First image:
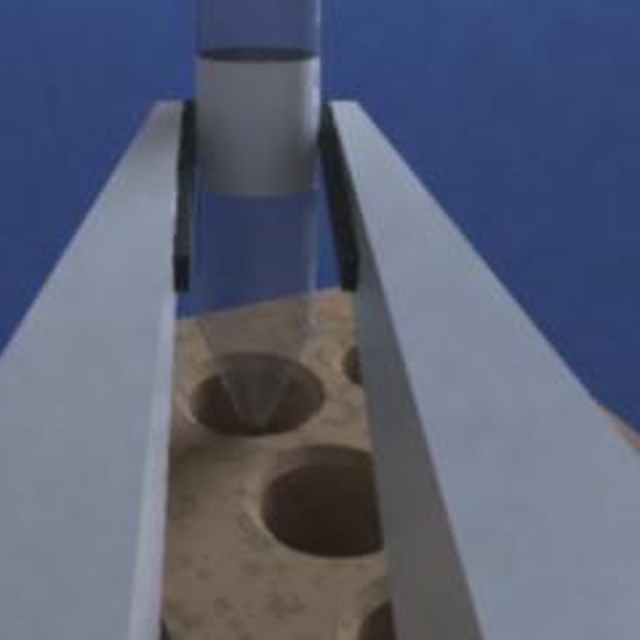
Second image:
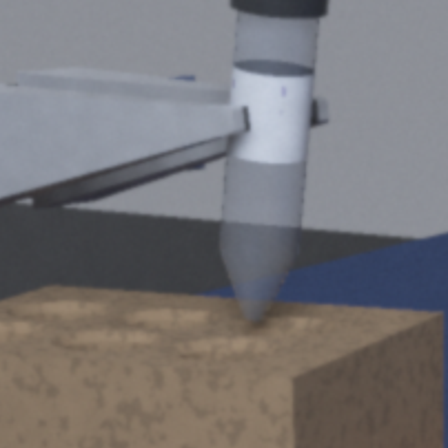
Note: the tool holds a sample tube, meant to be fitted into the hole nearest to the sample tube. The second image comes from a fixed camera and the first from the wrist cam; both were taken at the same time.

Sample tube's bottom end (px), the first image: (255, 418)
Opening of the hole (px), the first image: (250, 391)
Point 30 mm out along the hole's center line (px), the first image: (252, 191)
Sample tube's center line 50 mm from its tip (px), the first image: (257, 39)
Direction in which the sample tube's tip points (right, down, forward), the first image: [0.00, 0.98, 0.19]
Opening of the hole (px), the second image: (281, 326)
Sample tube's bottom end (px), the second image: (253, 317)
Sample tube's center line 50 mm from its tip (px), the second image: (274, 58)
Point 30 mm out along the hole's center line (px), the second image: (279, 168)
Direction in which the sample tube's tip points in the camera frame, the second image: [-0.09, 0.94, 0.33]
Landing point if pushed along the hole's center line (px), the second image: (253, 322)
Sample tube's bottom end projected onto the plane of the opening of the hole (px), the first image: (255, 424)
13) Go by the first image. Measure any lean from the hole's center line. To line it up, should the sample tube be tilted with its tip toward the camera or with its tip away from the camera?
Tilt it 8.3° with its tip away from the camera.
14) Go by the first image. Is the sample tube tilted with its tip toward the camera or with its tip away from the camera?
It's tilted 8.3° with its tip toward the camera.
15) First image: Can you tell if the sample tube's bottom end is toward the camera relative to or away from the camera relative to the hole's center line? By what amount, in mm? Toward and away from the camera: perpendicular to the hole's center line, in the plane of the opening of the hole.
Toward, 8 mm
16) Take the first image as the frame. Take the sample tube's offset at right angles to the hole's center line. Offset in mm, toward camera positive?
8 mm
